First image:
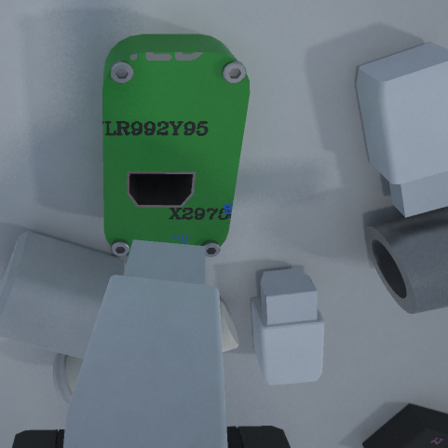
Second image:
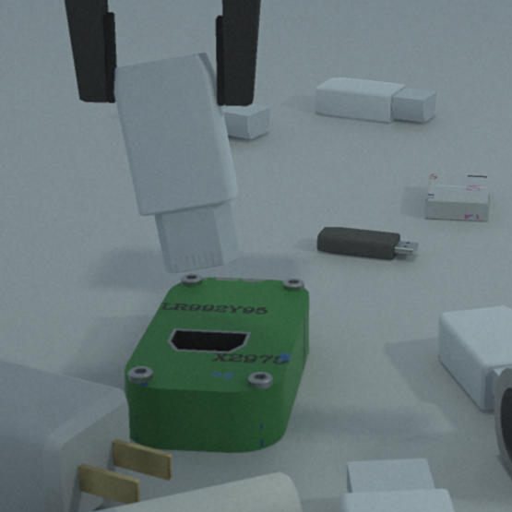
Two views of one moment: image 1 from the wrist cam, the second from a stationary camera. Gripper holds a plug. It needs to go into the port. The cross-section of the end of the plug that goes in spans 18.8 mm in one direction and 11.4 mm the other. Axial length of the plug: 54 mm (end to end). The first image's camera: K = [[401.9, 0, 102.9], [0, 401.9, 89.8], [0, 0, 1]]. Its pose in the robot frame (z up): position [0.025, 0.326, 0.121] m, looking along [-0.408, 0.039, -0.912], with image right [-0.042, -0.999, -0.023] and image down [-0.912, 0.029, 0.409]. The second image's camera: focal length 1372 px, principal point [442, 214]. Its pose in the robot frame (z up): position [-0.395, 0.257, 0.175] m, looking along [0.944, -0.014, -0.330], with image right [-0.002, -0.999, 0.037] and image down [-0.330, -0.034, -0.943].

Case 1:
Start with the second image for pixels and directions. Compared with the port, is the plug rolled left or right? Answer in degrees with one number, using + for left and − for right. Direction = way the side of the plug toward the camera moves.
-4
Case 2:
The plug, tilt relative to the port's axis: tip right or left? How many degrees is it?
10 degrees right
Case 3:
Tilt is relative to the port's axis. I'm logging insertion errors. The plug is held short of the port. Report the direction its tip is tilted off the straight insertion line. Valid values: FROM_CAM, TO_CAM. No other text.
TO_CAM
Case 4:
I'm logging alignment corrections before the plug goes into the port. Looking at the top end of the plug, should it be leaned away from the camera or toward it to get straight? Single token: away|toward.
toward
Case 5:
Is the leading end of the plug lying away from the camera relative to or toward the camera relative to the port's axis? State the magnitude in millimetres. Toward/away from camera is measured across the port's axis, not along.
4.8 mm toward
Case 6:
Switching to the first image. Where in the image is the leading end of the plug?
[168, 261]
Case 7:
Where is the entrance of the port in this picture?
[160, 189]
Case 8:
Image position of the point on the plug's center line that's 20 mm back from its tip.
[161, 318]
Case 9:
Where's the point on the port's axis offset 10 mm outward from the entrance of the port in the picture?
[163, 211]
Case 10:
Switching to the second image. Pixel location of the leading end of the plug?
[202, 265]
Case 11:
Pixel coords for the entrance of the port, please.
[207, 341]
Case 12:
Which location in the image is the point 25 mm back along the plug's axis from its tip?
[183, 171]
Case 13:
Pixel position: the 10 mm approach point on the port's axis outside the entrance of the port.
[206, 307]
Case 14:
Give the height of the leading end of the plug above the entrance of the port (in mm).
23.9
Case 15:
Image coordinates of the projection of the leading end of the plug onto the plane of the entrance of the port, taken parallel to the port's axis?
[204, 348]
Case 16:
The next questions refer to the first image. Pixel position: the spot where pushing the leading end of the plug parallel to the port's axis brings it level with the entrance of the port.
[159, 201]
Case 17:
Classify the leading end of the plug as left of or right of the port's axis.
Left
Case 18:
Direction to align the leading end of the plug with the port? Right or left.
Right
